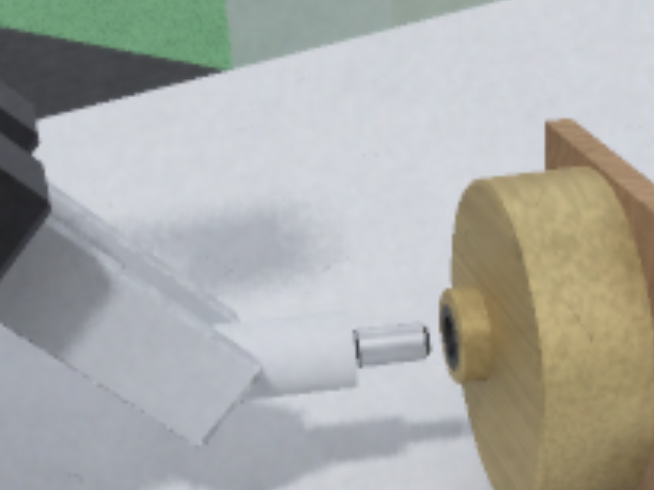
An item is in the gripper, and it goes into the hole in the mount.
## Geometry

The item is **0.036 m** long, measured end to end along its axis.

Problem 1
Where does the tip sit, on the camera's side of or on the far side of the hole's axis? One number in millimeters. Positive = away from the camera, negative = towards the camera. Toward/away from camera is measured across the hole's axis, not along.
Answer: 1
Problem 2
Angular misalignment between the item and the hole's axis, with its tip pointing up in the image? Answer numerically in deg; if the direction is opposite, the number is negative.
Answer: -1
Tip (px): [428, 340]
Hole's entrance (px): [449, 337]
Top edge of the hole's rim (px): [446, 315]
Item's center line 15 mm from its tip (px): [323, 352]
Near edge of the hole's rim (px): [454, 336]
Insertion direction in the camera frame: [0.97, -0.16, 0.17]
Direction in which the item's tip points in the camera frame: [0.98, -0.13, 0.13]
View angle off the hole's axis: 78°
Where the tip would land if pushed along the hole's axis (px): [447, 337]
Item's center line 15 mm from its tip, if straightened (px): [324, 354]
